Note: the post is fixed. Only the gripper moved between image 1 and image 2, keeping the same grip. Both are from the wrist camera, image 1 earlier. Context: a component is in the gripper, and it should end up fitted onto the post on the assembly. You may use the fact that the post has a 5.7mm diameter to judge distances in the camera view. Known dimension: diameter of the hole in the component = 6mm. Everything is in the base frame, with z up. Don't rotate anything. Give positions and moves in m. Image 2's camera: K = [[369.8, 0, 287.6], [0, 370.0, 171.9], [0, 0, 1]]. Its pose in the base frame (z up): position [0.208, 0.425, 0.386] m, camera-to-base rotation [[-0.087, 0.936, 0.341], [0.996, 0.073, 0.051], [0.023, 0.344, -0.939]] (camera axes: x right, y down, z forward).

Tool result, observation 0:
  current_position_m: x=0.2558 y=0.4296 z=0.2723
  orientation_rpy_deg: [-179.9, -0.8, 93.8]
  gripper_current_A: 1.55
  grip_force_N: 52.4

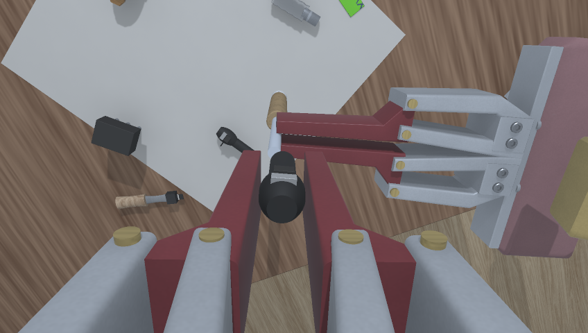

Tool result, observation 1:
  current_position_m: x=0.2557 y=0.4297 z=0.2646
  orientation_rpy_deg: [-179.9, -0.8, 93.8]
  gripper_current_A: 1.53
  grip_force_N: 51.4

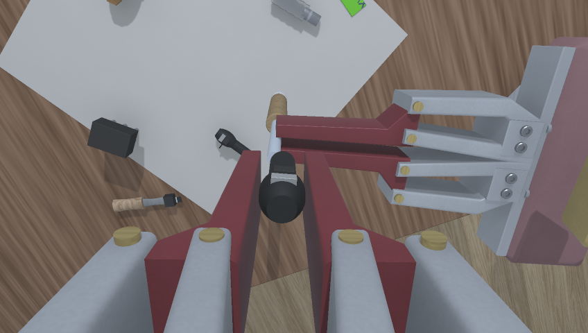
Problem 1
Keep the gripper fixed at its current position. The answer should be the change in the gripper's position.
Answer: x=0.0000 y=0.0000 z=0.0000

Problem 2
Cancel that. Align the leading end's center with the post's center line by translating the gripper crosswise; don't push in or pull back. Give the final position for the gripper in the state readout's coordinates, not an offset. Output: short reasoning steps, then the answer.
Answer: Now at x=0.2557 y=0.4297 z=0.2646
Move by x=-0.0016 y=-0.0038 z=-0.0001
x: 0.2557 - 0.0016 = 0.2541
y: 0.4297 - 0.0038 = 0.4259
z: 0.2646 - 0.0001 = 0.2645
Answer: x=0.2541 y=0.4259 z=0.2645

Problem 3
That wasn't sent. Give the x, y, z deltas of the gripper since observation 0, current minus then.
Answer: x=-0.0001 y=0.0001 z=-0.0077
